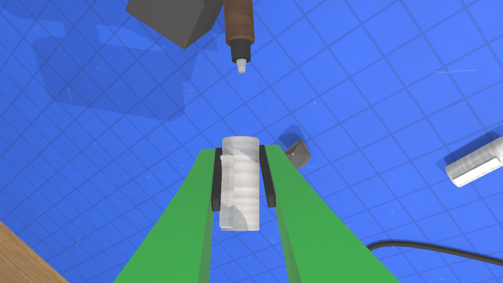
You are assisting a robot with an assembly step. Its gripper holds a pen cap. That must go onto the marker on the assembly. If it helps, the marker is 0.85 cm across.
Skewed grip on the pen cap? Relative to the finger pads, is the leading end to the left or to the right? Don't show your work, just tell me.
Right

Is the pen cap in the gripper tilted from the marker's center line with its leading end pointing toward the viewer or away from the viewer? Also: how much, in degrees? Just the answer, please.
2 degrees away

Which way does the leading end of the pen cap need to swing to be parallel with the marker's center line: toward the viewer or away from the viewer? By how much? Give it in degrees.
2 degrees toward

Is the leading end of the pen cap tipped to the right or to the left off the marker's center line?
Right

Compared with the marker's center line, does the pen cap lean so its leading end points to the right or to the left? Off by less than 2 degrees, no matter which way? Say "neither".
Right

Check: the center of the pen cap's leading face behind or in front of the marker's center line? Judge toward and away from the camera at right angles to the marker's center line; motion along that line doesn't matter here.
In front

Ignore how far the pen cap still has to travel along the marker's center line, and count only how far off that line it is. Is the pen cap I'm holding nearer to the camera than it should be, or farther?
It's nearer than it should be.
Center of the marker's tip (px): (241, 72)
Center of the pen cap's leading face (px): (240, 139)
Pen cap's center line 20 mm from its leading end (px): (240, 194)
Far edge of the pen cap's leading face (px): (241, 142)
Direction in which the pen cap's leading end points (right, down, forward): [0.00, -0.98, 0.19]
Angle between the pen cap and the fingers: 59 degrees
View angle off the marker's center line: 72 degrees
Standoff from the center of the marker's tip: 29.1 mm
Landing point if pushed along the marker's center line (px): (236, 63)
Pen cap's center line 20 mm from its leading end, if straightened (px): (243, 194)
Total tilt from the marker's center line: 4 degrees
